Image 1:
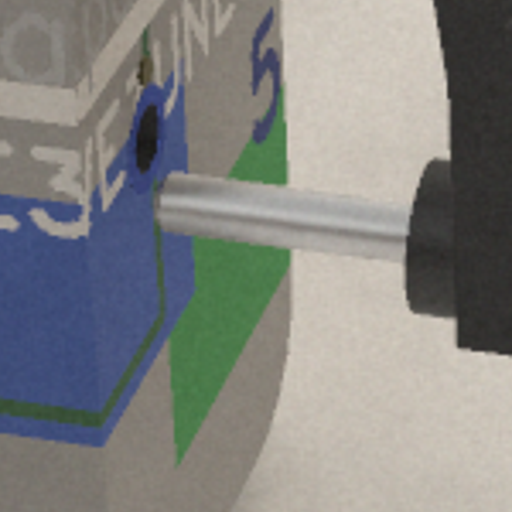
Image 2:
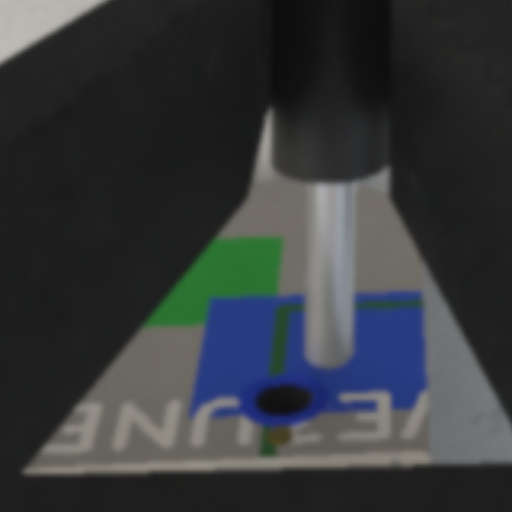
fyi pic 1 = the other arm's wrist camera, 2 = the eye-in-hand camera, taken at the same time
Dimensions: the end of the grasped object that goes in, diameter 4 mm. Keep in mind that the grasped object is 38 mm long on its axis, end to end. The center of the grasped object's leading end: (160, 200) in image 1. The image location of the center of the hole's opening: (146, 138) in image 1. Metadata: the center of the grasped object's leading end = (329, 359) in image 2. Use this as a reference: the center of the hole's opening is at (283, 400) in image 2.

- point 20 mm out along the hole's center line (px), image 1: (439, 176)
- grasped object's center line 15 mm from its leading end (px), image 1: (381, 230)
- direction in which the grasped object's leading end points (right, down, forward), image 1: [-0.98, -0.13, 0.15]
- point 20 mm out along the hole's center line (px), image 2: (287, 170)
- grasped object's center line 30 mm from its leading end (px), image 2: (334, 17)
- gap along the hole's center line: 2 mm
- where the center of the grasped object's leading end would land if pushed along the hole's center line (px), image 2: (328, 382)
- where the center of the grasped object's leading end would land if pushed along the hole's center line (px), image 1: (131, 196)

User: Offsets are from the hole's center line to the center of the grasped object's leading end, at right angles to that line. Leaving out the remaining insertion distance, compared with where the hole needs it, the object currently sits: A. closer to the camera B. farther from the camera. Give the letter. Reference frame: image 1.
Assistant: A

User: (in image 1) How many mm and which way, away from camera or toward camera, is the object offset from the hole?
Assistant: 2 mm toward the camera.

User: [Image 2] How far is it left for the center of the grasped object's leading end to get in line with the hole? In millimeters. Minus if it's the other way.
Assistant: 4

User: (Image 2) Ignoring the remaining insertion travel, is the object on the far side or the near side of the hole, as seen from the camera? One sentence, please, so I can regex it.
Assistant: It is on the far side.

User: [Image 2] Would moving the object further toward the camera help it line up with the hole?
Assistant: Yes
